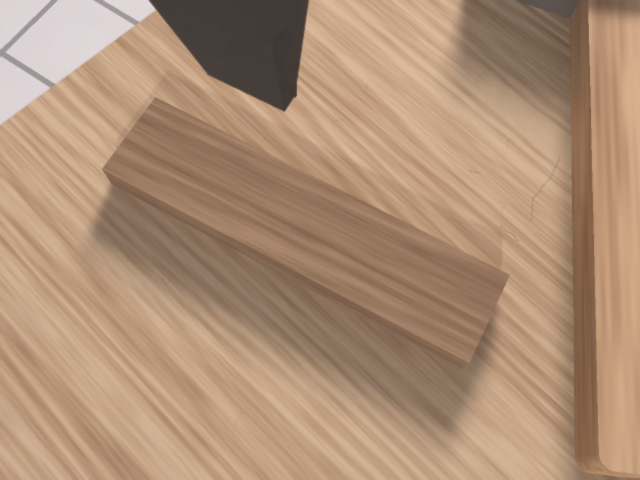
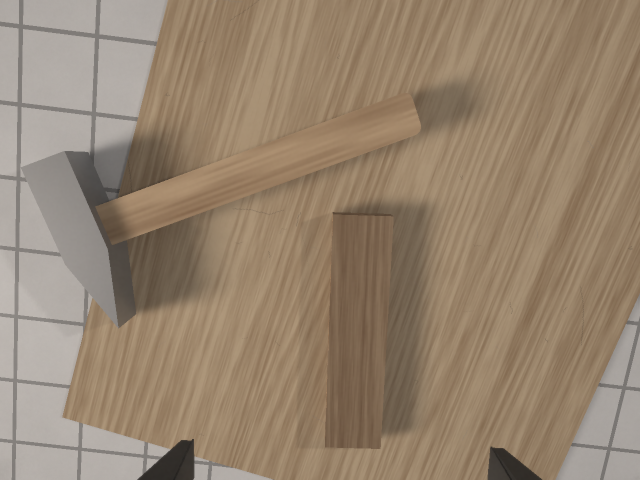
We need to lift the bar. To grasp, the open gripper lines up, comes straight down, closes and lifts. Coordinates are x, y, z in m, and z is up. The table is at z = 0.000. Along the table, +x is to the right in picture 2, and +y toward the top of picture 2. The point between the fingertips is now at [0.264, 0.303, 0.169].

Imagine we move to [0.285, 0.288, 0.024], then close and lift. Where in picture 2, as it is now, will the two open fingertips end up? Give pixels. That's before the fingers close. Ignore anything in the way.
[284, 343] and [442, 347]

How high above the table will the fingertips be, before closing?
0.024 m

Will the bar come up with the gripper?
No.
